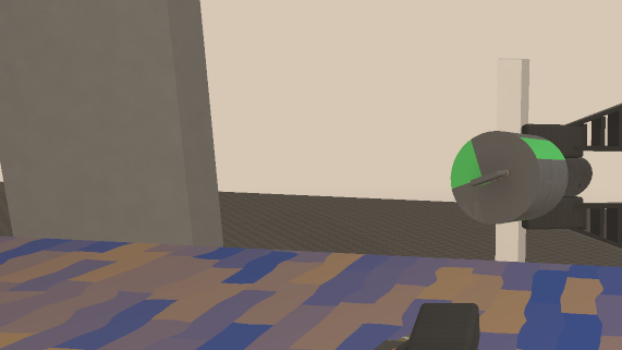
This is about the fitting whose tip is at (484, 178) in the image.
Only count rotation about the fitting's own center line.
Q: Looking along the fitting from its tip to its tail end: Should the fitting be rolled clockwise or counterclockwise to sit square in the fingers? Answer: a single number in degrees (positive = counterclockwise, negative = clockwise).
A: -18

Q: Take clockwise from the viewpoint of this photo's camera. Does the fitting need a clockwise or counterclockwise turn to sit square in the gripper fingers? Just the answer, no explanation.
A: Clockwise

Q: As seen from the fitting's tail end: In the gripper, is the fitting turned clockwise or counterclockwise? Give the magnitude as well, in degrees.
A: 18° clockwise

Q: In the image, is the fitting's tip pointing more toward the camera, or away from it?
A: Toward
